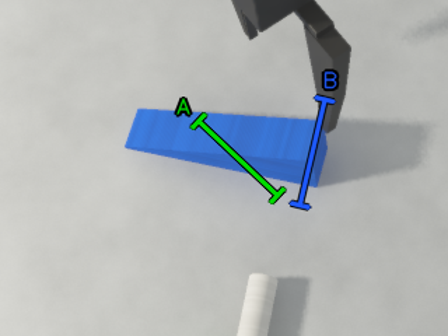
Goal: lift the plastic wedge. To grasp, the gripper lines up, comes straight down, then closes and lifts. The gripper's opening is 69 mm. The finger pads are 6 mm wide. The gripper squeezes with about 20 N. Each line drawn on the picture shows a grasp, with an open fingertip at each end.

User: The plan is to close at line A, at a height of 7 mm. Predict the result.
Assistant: A finger hits the plastic wedge on the way in.
